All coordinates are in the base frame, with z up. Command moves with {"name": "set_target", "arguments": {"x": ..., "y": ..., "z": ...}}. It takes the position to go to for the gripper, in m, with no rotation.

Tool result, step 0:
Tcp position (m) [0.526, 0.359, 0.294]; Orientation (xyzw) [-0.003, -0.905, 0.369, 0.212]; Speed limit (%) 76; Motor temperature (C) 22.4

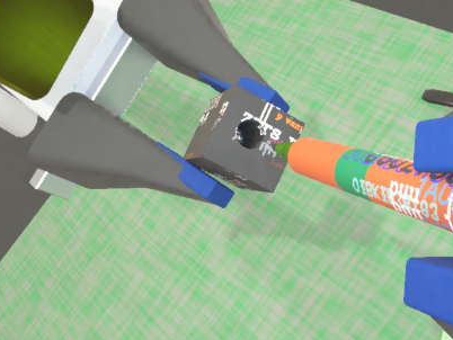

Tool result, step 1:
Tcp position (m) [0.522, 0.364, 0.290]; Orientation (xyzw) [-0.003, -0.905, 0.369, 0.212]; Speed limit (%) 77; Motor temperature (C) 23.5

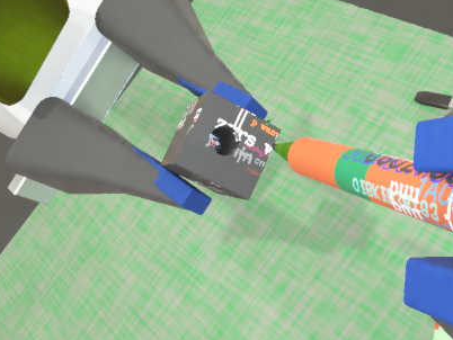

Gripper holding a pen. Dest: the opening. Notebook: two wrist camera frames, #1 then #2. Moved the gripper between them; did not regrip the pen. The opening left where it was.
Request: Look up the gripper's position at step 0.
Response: [0.526, 0.359, 0.294]
